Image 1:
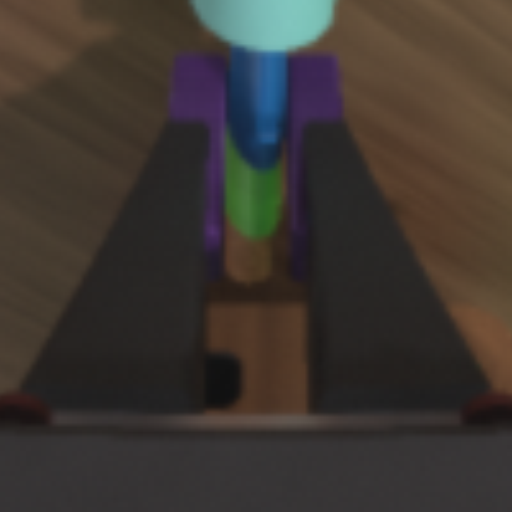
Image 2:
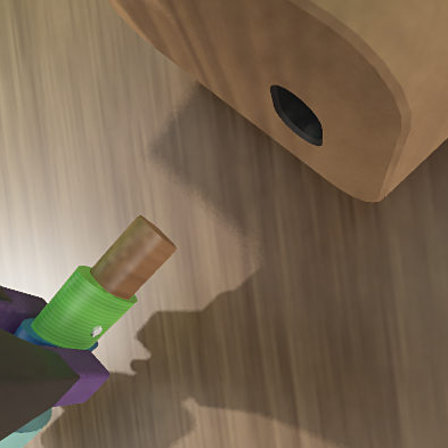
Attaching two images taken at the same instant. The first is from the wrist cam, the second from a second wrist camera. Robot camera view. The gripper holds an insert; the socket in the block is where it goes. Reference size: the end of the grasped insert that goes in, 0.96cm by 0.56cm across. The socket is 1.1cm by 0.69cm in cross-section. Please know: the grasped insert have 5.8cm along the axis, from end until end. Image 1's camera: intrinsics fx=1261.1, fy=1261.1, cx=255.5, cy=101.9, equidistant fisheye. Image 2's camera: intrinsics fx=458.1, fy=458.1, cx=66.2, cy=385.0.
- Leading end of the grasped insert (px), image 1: (246, 260)
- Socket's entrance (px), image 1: (214, 379)
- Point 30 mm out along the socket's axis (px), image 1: (209, 203)
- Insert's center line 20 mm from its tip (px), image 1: (254, 128)
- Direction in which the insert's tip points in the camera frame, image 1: [-0.05, 0.85, 0.53]
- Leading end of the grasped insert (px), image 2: (159, 232)
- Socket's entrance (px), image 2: (296, 117)
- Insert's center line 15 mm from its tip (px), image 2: (90, 306)
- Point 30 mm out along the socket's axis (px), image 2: (131, 304)
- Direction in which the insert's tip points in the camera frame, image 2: [0.64, -0.64, -0.42]
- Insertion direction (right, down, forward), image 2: [0.61, -0.68, -0.41]
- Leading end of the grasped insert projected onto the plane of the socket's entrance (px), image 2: (270, 101)
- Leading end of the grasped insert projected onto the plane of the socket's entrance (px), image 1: (247, 373)
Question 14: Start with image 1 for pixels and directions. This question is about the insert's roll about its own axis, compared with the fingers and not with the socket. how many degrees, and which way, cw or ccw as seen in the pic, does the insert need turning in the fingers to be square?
5° cw
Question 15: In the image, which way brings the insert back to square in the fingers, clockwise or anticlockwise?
clockwise
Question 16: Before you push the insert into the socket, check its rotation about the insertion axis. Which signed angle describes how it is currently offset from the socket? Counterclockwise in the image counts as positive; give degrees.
+5°
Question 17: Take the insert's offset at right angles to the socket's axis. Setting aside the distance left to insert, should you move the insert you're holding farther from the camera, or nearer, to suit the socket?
Nearer
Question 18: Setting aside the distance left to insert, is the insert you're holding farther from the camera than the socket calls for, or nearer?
Farther
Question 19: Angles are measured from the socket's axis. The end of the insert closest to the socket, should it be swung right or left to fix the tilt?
It should be swung right.
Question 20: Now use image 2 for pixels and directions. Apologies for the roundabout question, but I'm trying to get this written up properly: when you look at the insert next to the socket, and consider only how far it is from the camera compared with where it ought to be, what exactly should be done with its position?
Move it closer to the camera
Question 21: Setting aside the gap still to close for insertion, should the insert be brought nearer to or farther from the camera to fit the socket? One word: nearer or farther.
nearer
